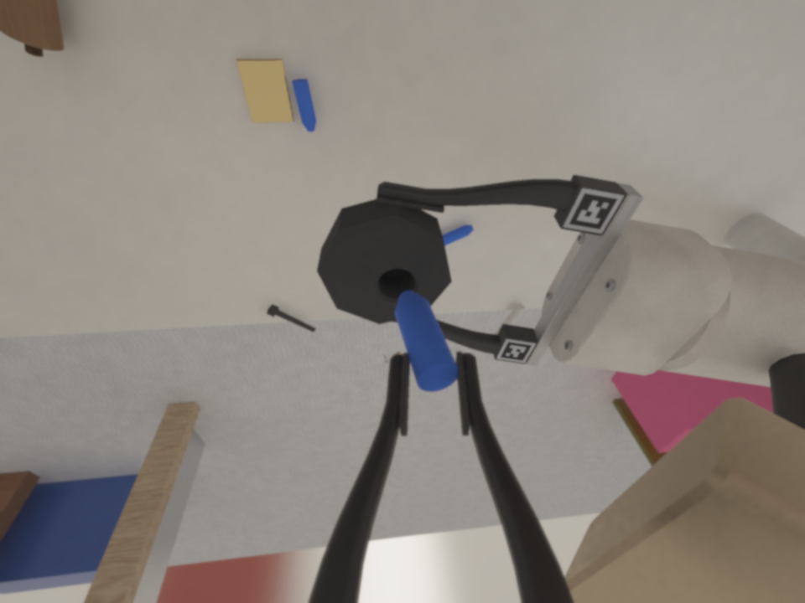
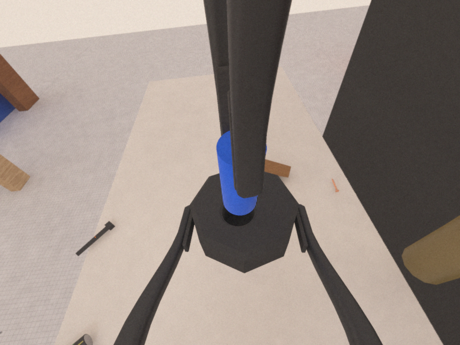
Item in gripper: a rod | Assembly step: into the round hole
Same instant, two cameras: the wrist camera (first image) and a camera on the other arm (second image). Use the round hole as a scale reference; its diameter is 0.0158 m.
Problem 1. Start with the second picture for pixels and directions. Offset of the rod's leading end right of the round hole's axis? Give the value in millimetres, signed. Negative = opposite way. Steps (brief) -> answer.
Tip at (239, 207), round hole at (238, 210)
Gap along the axis ≈ 7.8 mm
Pushed straight in, it lands at (239, 216)
Its miss has a component of 1.4 px right
Scale that way ≈ 2.1 px/mm
Offset = 1.4 / 2.1 = 0.7 mm
Answer: +0.7
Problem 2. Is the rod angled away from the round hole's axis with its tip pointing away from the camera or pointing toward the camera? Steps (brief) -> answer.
If it were straight, the rod would be seen about 33° from end-on
It's seen about 24° from end-on
Its rear end leans 33 - 24 = 9° toward the camera, so its tip points away from the camera
Answer: away
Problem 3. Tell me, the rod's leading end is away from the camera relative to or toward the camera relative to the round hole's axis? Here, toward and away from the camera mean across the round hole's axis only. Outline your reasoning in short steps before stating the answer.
The second picture: tip at (239, 207), round hole at (238, 210)
The first picture: tip at (407, 297), round hole at (397, 285)
Let g be the gap along the axis, d the offset away from the second picture's camera, and s the offset to the right in the second picture
s ≈ 0.7 mm
In the second picture it looks 1.0 mm out along the axis: 0.53 g + 0.85 d - 0.01 s = 1.0
In the first picture it looks 4.8 mm out along the axis: 0.63 g - 0.1 d - 0.77 s = 4.8
Solving: g = 7.9 mm, d = -3.7 mm
Answer: toward
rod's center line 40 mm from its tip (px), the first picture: (437, 376)
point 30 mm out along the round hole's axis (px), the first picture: (401, 340)
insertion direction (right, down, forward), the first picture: [-0.07, -0.68, 0.73]
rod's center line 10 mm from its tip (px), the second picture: (239, 197)
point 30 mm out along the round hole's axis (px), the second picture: (234, 166)
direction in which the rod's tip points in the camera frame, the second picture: [0.02, 0.54, 0.84]
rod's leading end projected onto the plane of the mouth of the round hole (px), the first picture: (406, 284)
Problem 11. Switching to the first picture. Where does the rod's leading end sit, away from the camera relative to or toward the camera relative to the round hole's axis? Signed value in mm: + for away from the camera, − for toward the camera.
-0.1
